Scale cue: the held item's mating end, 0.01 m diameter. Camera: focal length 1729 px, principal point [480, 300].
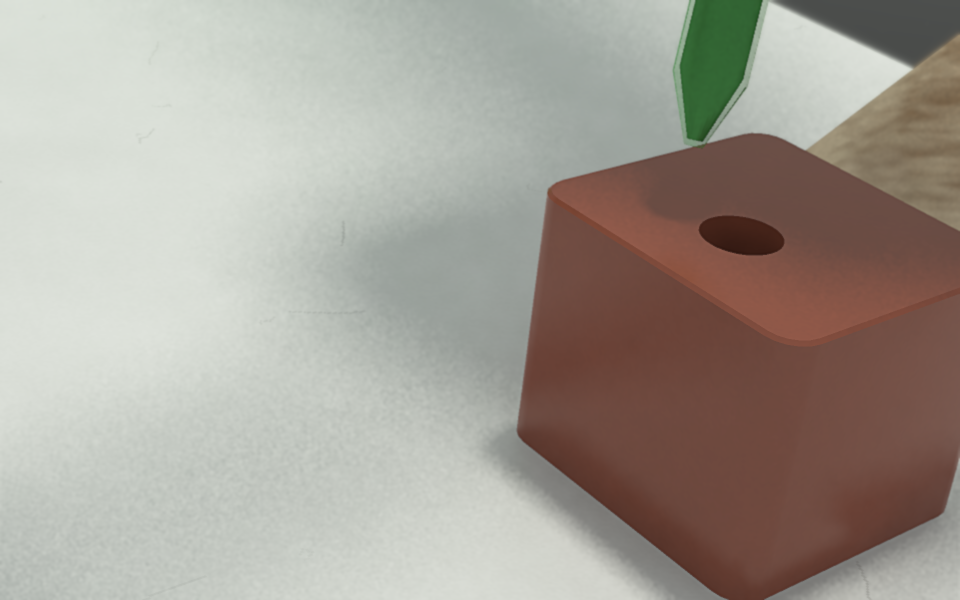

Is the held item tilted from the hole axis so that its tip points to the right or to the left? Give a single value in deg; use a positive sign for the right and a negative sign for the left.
-4
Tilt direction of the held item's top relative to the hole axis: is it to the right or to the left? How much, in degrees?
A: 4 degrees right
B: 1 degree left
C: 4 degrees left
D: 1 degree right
A
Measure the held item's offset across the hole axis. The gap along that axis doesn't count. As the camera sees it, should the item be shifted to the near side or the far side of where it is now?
the near side
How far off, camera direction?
5 mm too far from the camera.
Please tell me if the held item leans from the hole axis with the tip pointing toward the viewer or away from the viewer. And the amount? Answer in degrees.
22 degrees toward
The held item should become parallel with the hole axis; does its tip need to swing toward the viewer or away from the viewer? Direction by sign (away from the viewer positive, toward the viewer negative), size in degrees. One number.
22
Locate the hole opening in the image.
[741, 235]
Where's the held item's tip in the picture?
[693, 146]
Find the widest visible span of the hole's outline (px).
87
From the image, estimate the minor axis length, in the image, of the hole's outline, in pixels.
38
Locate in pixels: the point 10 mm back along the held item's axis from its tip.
[711, 71]
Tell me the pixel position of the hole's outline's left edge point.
[698, 227]
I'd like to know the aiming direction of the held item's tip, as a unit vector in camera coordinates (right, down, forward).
[-0.22, 0.97, 0.13]
